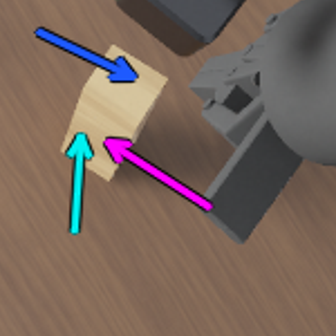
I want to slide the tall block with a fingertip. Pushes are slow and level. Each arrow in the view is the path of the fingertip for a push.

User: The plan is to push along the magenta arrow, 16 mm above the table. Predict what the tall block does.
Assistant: It slides along with almost no turn.
